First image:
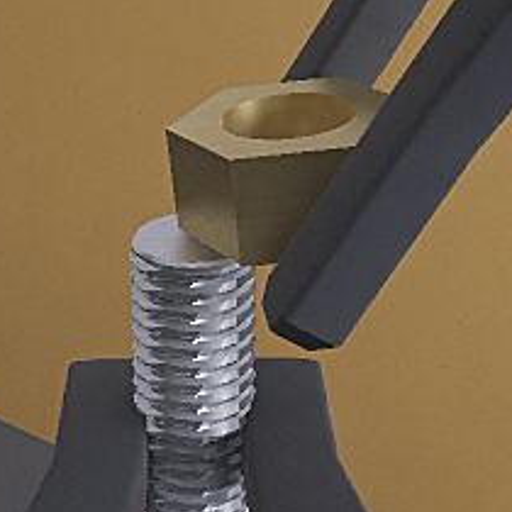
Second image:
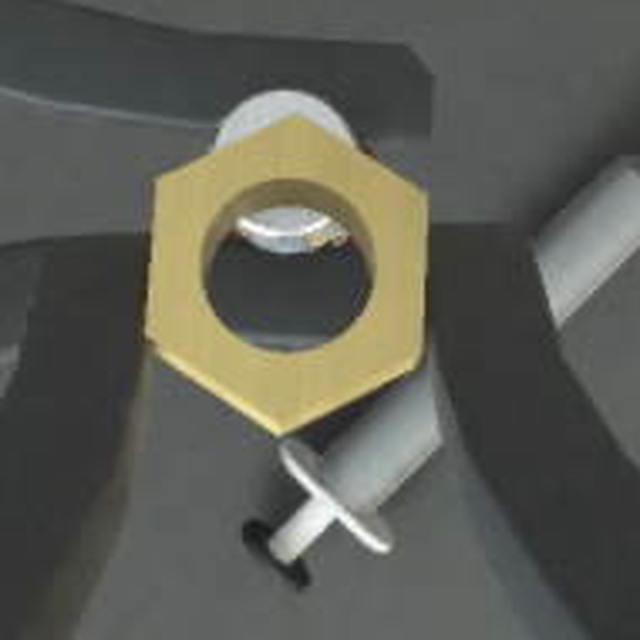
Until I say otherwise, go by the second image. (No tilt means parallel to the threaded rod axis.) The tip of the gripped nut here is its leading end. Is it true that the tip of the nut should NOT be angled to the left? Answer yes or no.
yes
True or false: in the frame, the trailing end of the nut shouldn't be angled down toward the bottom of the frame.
False
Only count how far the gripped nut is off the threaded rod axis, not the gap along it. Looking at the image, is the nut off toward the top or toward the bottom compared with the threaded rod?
It's off toward the bottom of the image.
